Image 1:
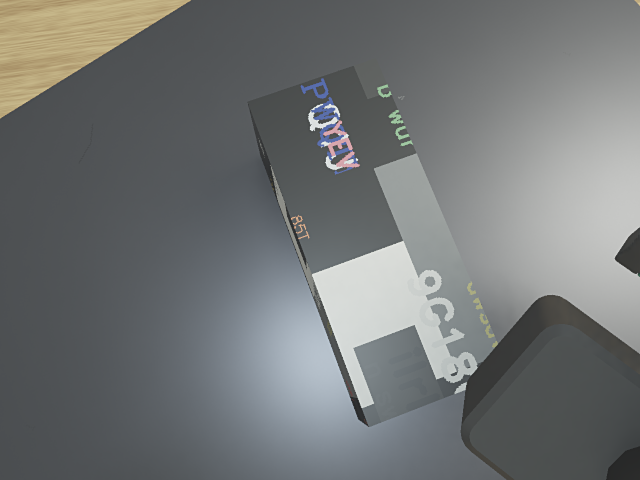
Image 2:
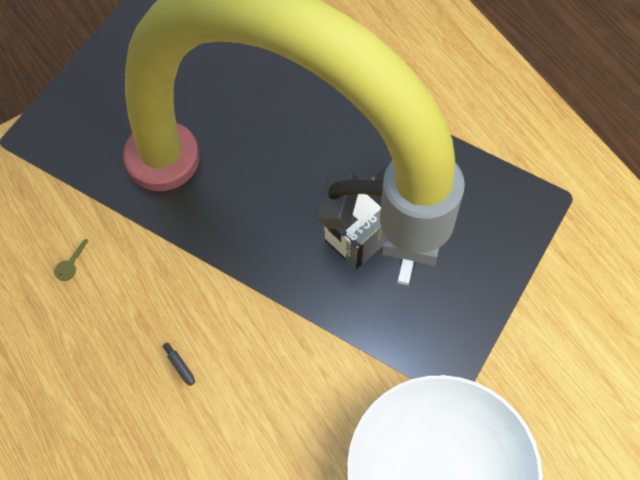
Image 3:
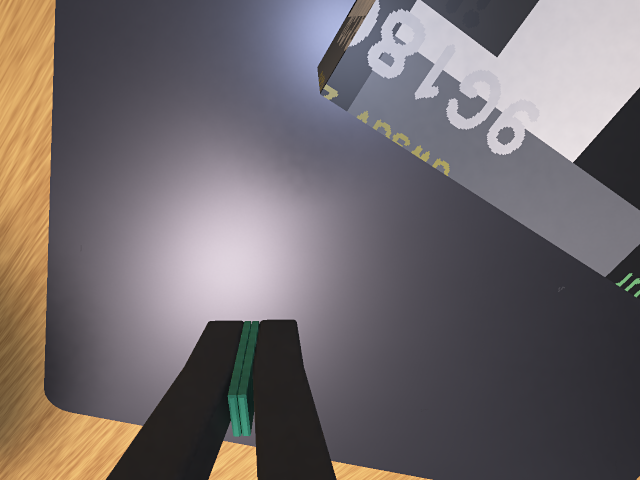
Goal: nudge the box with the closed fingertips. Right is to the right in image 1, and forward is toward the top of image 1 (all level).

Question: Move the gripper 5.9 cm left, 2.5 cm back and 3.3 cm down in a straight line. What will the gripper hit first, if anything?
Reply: The box
